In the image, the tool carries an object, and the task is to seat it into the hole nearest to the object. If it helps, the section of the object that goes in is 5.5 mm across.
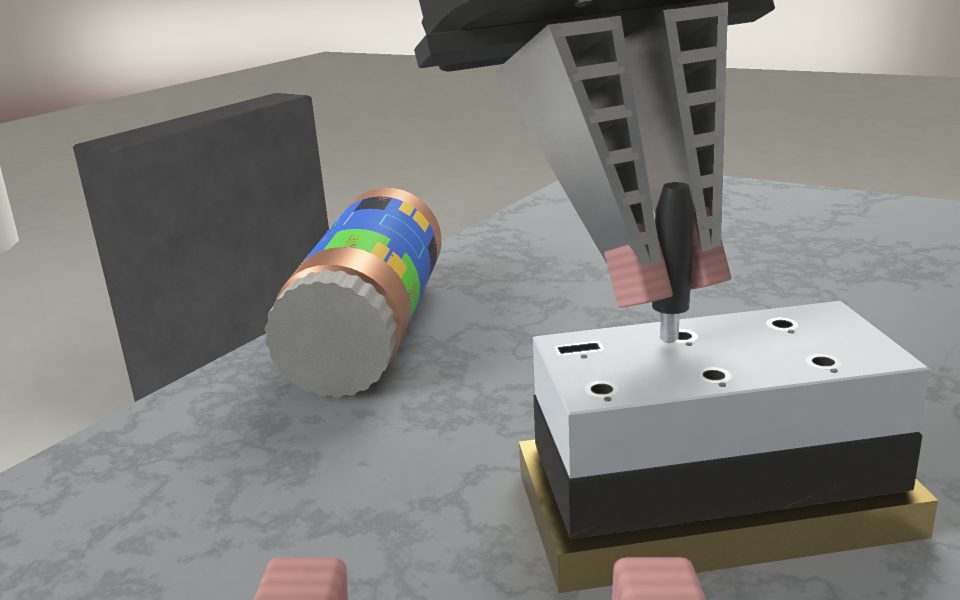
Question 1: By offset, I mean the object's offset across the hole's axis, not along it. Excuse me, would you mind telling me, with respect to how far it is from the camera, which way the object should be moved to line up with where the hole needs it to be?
Farther from the camera
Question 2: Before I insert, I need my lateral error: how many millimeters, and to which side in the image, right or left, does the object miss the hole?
3.8 mm, left
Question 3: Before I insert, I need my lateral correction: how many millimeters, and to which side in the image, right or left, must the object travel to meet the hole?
3.8 mm, right
